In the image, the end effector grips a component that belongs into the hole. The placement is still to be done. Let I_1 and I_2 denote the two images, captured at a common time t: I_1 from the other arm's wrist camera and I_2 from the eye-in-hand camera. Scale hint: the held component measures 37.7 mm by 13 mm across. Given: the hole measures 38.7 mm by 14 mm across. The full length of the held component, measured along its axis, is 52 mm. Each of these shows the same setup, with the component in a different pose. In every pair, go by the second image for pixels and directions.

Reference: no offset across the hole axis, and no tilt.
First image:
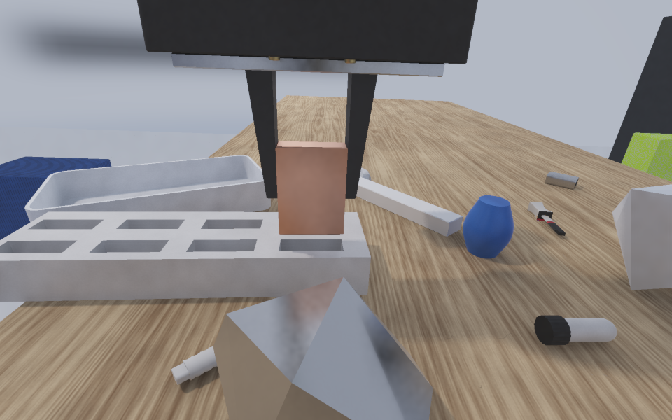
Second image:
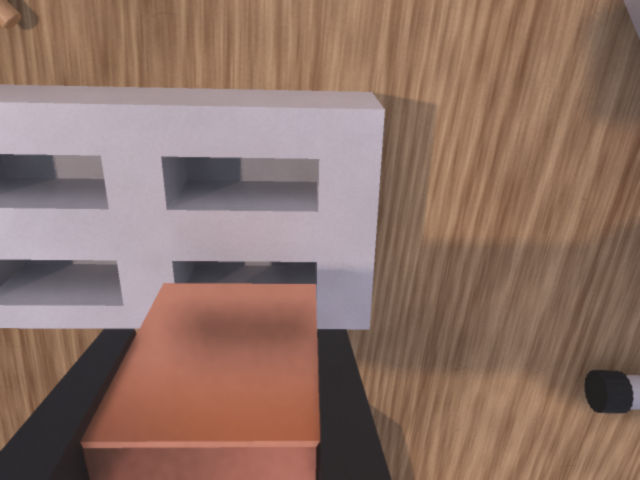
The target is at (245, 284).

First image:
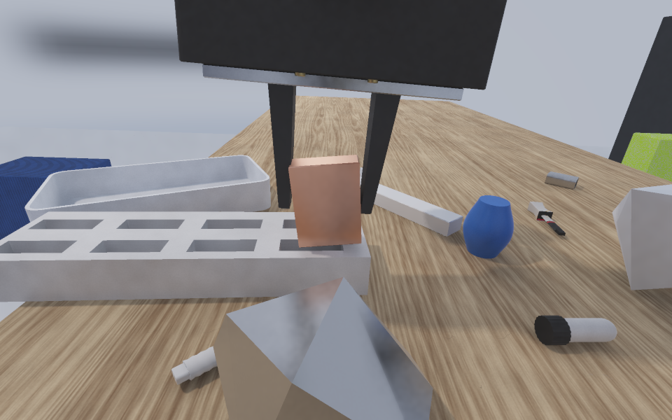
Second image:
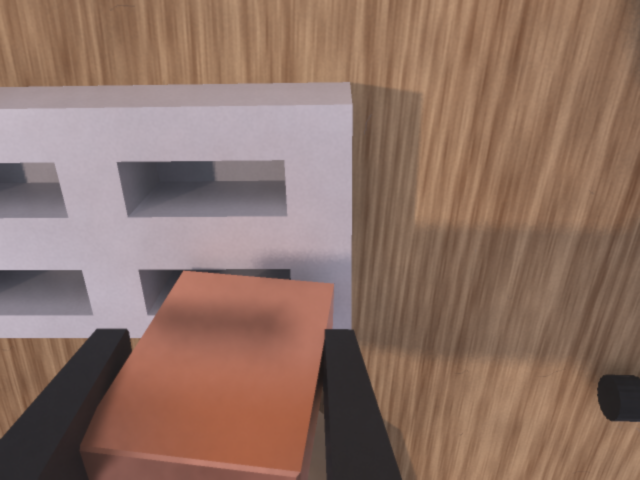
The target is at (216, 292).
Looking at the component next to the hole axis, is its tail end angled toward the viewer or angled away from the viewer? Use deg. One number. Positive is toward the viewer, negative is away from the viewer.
-6
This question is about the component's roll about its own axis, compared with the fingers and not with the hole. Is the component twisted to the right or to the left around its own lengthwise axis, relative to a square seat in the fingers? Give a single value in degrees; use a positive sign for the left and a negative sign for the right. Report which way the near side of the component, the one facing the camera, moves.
0
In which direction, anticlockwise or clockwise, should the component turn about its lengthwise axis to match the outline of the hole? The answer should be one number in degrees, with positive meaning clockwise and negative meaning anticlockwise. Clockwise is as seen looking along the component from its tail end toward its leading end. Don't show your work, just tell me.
-2

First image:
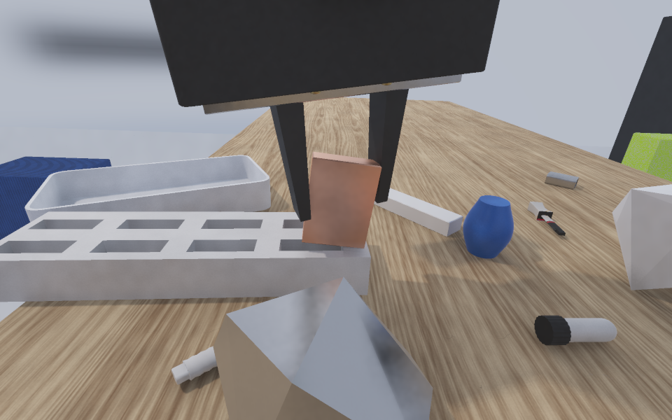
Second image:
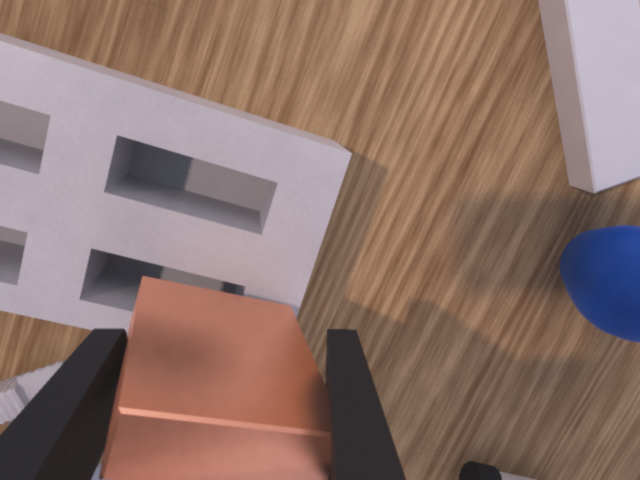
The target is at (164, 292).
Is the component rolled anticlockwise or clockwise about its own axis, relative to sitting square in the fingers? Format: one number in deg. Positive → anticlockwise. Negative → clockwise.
-18
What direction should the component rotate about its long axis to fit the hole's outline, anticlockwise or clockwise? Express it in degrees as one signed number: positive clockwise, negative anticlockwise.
0

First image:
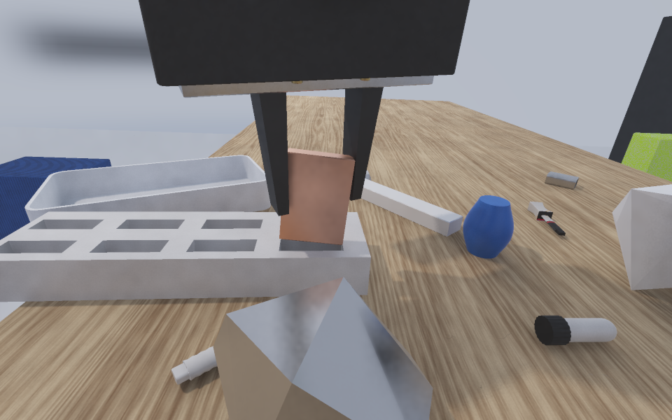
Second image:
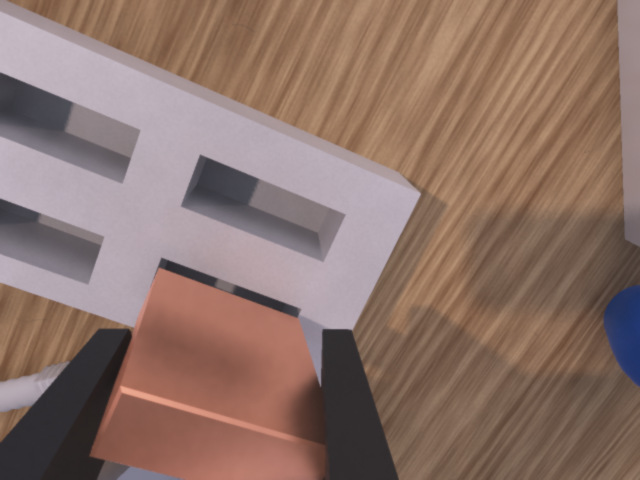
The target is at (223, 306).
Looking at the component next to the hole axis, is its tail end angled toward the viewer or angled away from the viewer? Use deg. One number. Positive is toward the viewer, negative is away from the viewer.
+3
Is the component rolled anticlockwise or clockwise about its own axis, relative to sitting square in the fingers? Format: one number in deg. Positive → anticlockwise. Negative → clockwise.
-25
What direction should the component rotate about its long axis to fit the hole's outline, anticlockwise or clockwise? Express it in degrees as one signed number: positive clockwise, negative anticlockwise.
-2

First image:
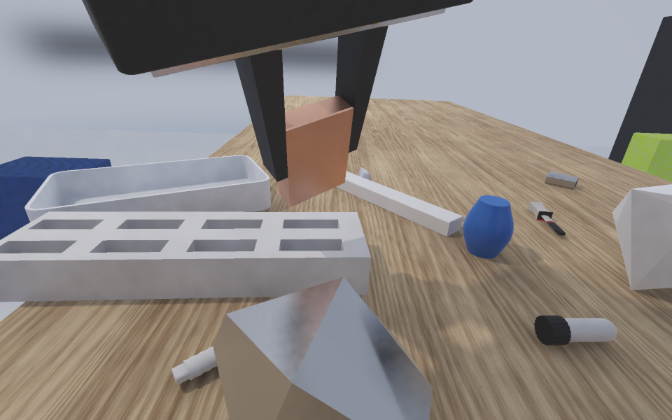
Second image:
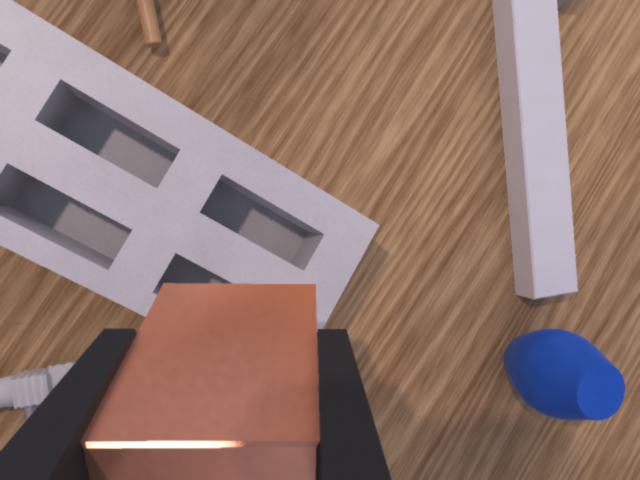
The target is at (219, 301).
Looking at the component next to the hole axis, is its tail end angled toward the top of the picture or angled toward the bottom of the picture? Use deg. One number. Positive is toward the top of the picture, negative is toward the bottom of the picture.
-21
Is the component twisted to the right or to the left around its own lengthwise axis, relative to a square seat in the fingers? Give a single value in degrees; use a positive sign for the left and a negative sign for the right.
0
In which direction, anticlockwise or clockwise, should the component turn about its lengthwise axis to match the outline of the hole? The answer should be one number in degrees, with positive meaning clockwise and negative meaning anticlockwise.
+32

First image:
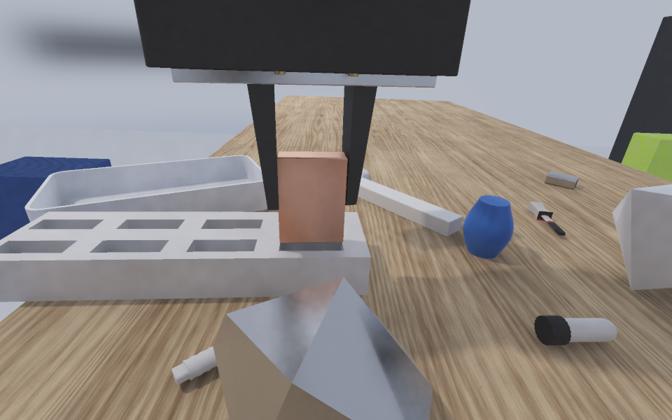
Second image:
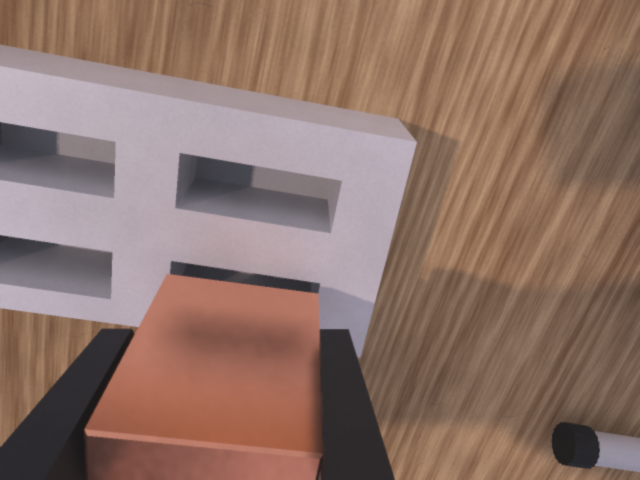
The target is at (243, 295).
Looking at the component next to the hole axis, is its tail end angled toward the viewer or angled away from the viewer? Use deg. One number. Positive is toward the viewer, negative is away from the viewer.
0
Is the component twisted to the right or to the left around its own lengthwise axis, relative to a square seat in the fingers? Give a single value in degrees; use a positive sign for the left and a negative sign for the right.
-8
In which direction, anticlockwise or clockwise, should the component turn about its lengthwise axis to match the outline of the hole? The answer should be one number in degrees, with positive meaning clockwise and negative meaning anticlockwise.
+1
